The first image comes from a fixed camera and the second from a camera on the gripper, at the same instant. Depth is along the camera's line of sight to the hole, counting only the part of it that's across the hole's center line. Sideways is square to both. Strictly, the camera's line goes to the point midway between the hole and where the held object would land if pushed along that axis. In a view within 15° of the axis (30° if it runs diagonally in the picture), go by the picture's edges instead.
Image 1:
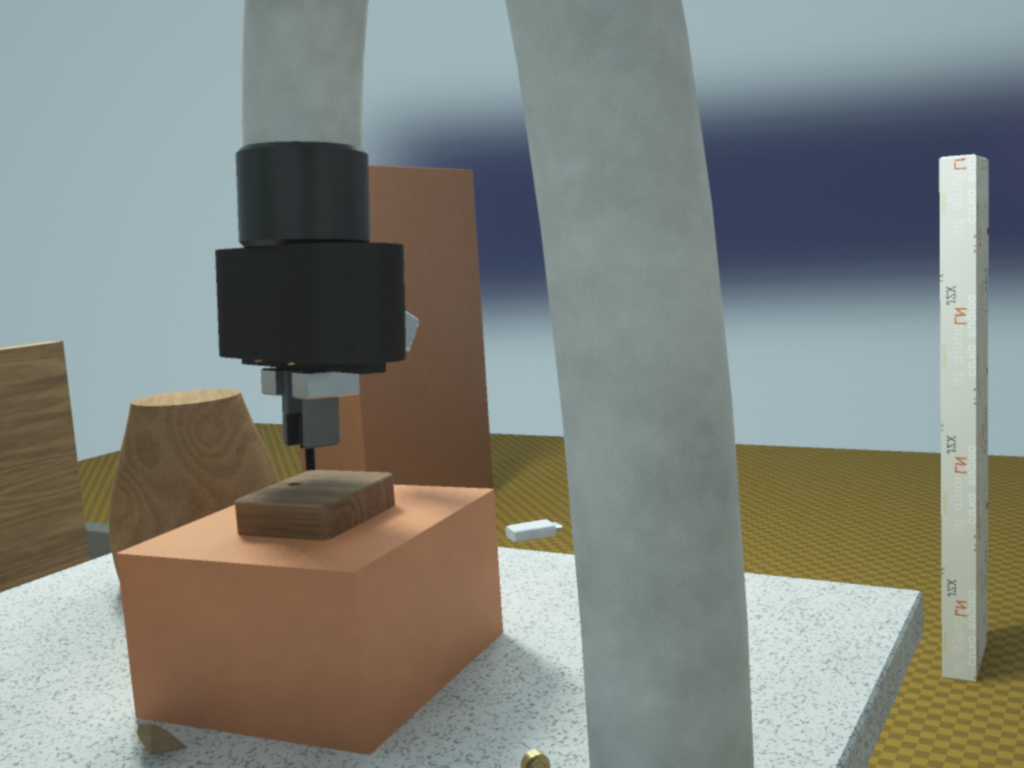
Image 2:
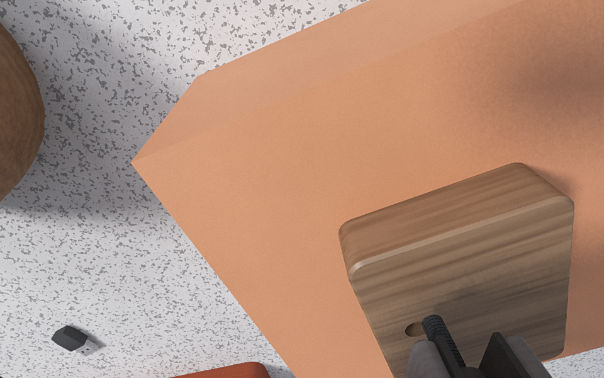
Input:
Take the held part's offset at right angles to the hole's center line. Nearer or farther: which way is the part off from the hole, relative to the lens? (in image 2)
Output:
Nearer

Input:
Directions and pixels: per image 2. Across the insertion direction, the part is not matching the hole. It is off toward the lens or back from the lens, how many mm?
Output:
Toward the lens, 10.6 mm.

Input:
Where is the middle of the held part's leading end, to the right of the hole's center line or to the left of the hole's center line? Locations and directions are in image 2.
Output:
Right
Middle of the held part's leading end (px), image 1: (310, 469)
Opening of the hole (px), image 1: (294, 483)
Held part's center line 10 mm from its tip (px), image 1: (309, 452)
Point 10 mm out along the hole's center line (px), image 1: (292, 466)
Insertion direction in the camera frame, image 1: [0.06, 0.99, 0.14]
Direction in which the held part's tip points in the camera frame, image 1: [0.03, 1.00, 0.09]
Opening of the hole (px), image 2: (416, 329)
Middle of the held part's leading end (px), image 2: (431, 321)
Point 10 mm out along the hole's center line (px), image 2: (429, 360)
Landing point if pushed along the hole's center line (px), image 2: (424, 304)
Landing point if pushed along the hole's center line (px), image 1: (311, 479)

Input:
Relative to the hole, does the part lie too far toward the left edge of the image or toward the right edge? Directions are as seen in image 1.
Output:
It lies too far toward the right edge.

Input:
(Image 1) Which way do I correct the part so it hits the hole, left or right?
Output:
left
